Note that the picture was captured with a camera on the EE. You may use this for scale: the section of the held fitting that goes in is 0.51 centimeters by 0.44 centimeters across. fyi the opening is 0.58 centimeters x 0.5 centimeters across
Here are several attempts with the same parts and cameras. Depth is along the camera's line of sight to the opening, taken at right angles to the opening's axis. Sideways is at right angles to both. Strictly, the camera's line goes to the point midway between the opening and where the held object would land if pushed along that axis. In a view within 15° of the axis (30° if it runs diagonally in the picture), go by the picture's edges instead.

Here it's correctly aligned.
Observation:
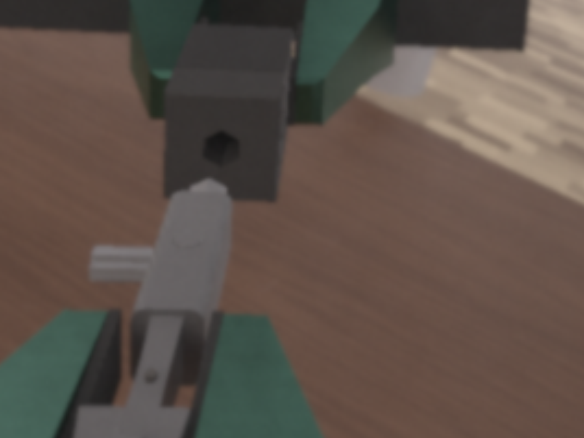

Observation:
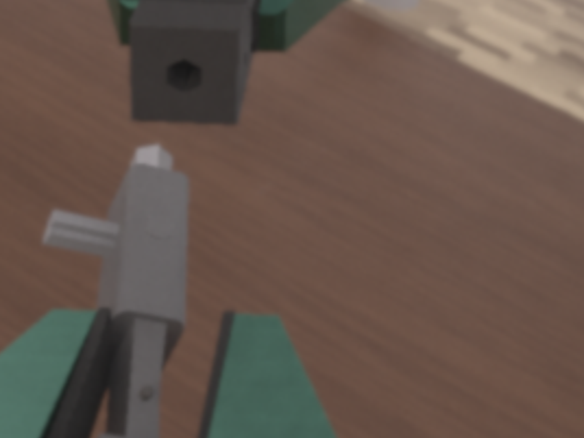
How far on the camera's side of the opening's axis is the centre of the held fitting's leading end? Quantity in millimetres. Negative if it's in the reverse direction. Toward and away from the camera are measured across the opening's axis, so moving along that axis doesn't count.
+1.4

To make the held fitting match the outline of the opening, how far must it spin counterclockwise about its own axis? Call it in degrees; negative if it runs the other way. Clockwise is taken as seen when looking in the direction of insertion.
+22

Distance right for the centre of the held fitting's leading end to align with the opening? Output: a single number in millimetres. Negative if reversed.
+0.5

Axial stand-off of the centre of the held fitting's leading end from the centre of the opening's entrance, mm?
22.5 mm

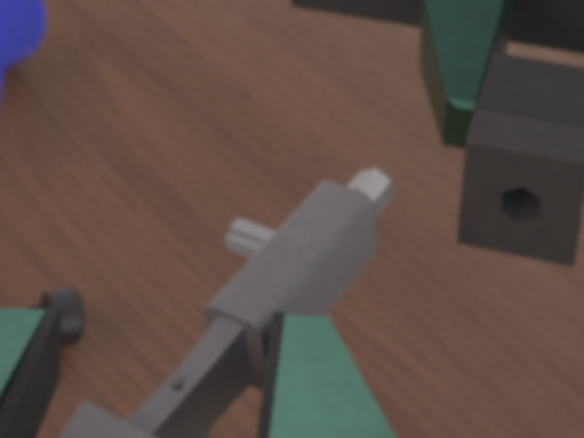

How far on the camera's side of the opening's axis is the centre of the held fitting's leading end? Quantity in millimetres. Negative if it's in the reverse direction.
+2.2

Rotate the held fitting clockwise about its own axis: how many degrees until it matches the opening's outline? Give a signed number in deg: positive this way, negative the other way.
+6

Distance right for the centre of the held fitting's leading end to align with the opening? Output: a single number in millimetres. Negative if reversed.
+18.0

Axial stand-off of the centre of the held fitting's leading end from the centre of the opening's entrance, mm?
8.1 mm

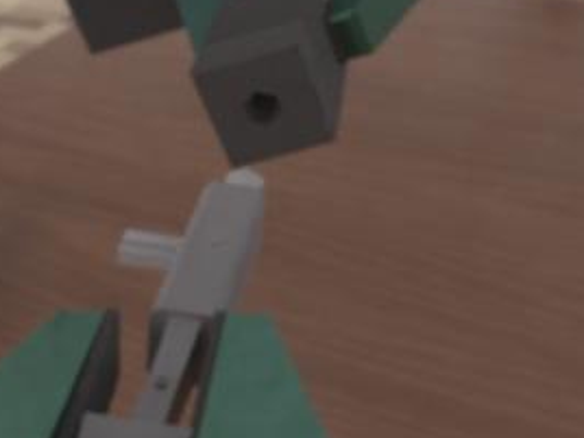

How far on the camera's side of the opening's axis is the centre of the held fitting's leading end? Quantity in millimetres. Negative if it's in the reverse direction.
-2.0

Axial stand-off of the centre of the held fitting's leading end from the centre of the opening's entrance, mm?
14.1 mm

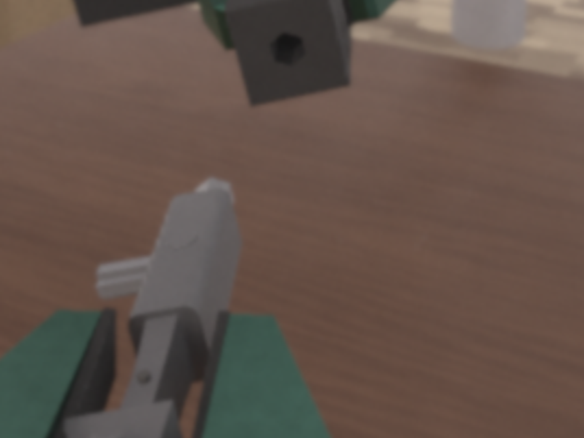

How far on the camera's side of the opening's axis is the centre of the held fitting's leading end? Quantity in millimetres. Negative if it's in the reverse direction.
-9.2

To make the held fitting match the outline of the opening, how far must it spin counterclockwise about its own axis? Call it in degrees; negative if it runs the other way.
+2

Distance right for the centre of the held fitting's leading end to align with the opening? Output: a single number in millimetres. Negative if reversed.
+5.4

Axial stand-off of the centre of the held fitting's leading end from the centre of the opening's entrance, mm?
26.9 mm

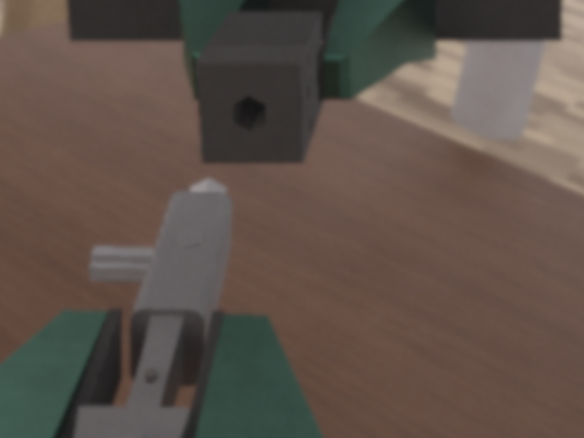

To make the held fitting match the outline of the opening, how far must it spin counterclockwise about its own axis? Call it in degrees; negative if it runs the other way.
+5

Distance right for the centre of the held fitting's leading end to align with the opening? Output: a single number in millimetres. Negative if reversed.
+0.1

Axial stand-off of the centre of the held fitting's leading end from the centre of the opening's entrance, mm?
24.7 mm

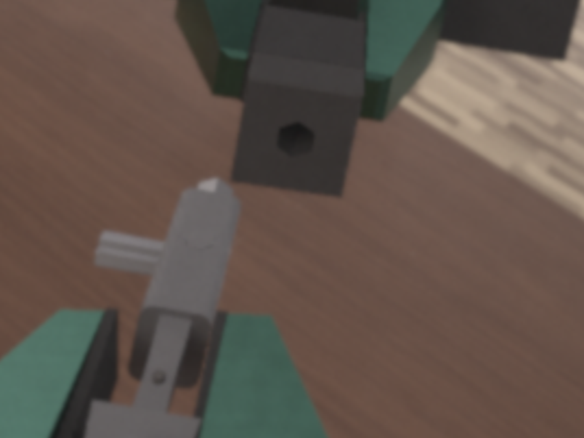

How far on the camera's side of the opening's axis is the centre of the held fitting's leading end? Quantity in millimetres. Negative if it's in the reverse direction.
-3.3

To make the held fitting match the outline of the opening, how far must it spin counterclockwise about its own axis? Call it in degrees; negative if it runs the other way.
+3

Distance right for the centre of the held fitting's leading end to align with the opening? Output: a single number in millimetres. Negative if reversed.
+9.1

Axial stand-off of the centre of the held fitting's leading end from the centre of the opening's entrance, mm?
10.3 mm
